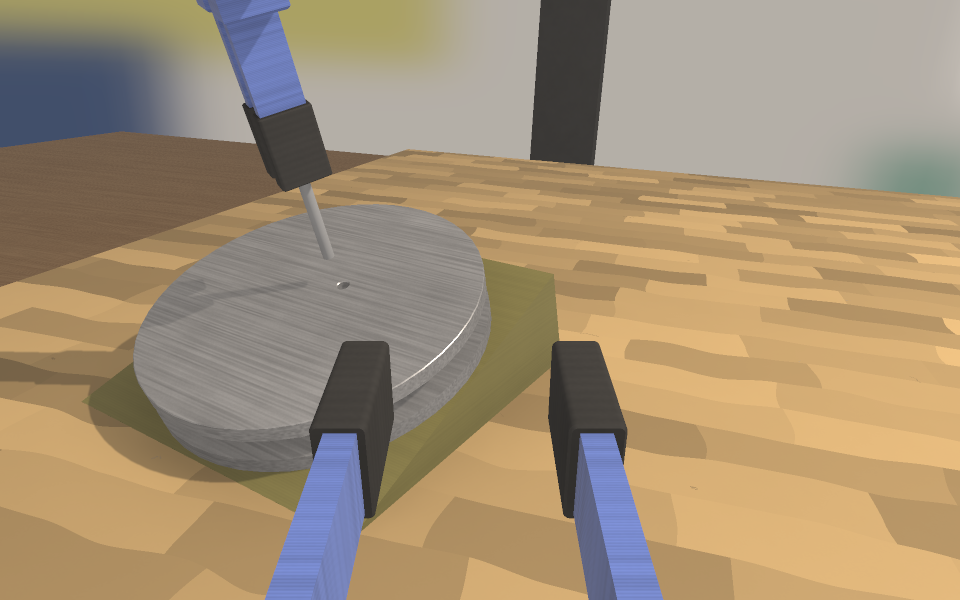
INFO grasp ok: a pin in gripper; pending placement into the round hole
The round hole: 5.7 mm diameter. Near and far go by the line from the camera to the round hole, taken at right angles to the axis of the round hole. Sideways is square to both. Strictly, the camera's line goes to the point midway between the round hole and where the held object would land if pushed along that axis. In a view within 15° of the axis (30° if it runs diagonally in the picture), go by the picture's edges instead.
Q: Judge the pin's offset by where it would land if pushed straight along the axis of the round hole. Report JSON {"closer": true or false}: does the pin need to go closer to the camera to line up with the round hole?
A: {"closer": true}
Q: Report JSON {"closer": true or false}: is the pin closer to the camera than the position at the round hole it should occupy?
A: {"closer": false}
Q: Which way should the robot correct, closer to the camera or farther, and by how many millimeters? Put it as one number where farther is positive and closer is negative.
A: -5.6 mm
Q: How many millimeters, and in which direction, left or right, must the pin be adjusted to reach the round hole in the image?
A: 1.9 mm, right
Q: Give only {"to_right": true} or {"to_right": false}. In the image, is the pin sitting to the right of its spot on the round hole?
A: {"to_right": false}
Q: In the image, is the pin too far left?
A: Yes
